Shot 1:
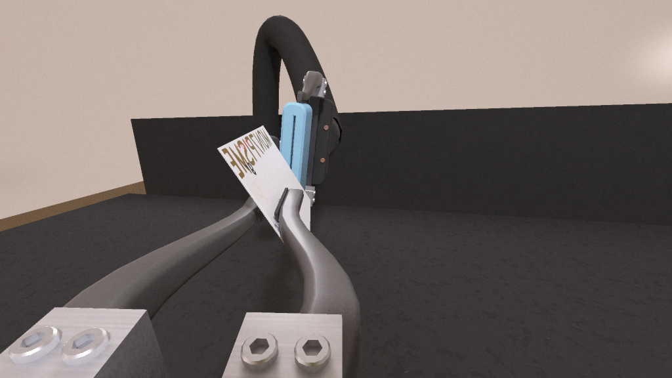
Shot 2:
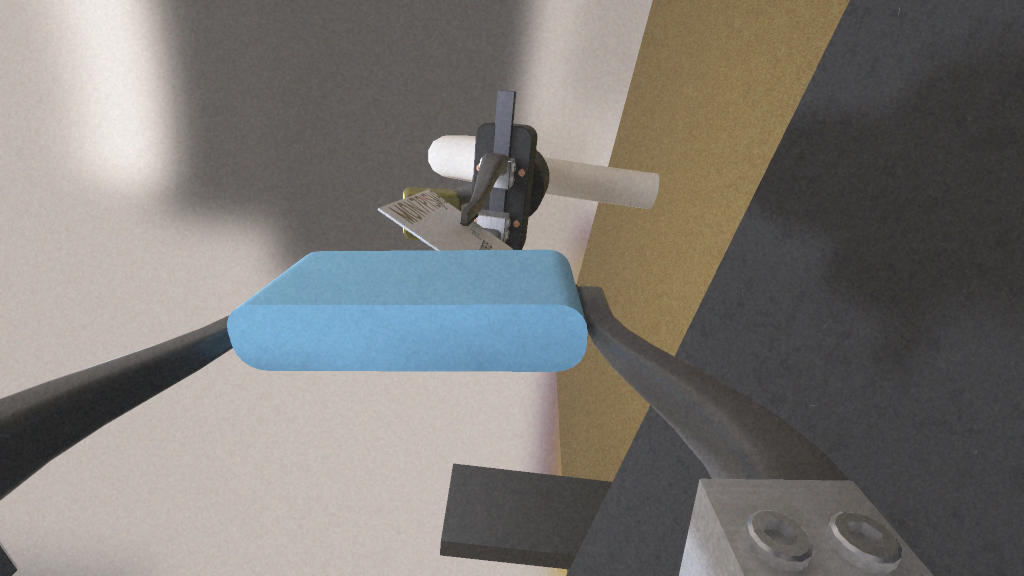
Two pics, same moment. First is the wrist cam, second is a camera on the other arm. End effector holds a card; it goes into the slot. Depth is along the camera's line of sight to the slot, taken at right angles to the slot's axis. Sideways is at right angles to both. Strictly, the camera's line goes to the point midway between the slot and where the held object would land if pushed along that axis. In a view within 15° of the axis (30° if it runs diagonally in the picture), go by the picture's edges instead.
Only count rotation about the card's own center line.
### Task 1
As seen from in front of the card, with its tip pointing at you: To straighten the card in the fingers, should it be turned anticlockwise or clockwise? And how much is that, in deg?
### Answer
Anticlockwise, 30°

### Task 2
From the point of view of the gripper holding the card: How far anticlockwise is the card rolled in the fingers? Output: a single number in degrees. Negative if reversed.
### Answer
30

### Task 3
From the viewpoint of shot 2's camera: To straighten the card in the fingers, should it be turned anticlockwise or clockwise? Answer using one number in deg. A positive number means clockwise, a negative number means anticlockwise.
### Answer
-30

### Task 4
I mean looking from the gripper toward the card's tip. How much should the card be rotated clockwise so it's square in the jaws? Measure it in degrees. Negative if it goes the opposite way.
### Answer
30
